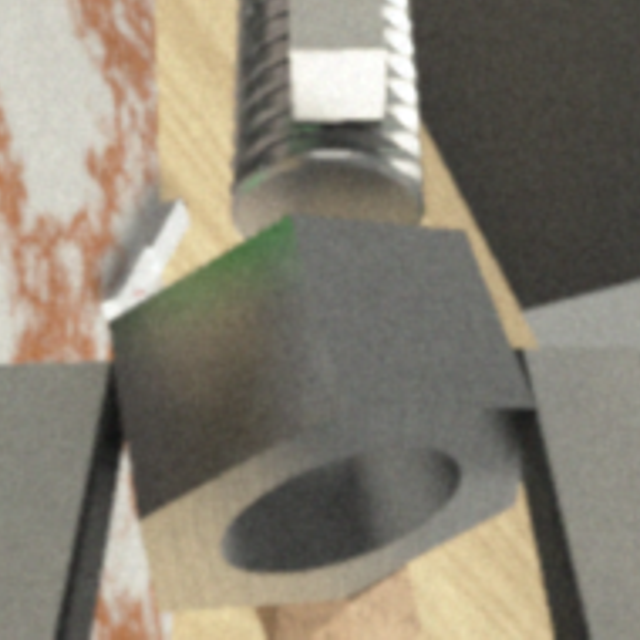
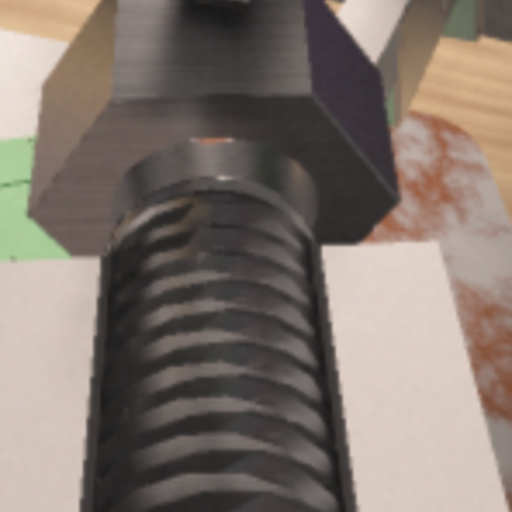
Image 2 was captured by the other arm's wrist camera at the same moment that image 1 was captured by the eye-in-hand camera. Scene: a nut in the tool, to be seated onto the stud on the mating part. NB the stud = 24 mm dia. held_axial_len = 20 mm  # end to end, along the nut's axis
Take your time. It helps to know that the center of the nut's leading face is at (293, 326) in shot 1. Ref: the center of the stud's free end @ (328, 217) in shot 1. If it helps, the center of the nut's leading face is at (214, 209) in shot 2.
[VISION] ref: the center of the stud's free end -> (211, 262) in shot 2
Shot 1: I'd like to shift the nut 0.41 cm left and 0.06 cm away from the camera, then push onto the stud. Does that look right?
No. That move goes the wrong way. Swing the nut's back end 14° left, pivoting on its leading end. Move the nut 0.41 cm right and 0.06 cm away from the camera. Then slide it straight on.
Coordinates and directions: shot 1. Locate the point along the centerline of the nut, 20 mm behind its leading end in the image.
(342, 509)
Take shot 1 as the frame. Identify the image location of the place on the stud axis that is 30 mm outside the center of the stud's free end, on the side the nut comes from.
(333, 479)
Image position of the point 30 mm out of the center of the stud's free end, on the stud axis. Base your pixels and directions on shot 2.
(207, 100)
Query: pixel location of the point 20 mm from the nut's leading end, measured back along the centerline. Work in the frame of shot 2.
(212, 81)
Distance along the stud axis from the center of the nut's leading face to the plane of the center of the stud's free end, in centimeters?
1.38 cm
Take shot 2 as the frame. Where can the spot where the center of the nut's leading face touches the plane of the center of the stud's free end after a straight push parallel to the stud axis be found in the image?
(217, 293)
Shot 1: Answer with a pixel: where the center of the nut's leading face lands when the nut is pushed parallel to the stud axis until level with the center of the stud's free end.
(293, 215)
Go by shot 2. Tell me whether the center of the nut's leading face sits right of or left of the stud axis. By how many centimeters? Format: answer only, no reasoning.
Right, 0.06 cm
